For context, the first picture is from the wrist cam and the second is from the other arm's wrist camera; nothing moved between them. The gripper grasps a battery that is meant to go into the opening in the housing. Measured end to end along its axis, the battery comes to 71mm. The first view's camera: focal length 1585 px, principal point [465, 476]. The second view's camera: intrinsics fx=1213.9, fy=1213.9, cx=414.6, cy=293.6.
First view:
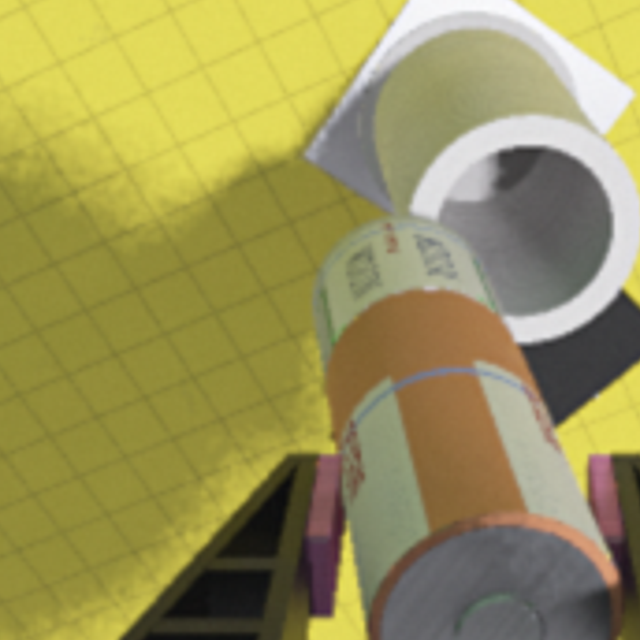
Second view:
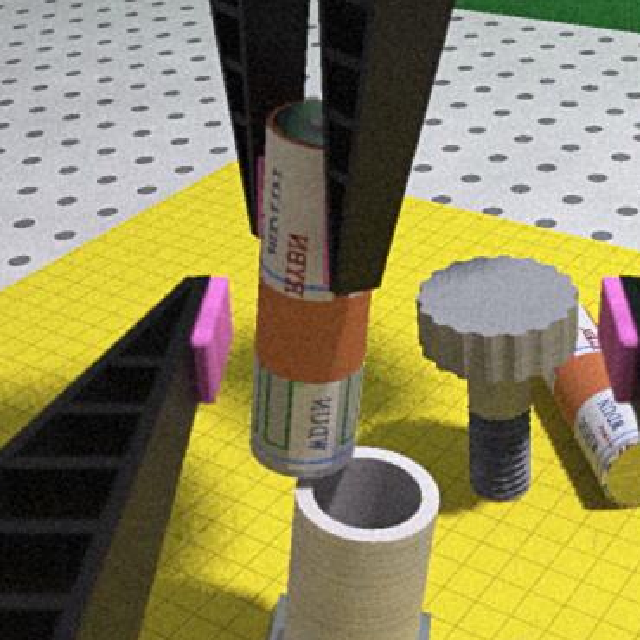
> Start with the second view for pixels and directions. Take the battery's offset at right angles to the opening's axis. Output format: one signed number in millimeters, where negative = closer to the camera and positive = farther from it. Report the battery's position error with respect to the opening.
9.3

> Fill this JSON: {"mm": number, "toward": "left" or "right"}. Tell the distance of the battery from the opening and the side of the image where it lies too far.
{"mm": 13.8, "toward": "left"}
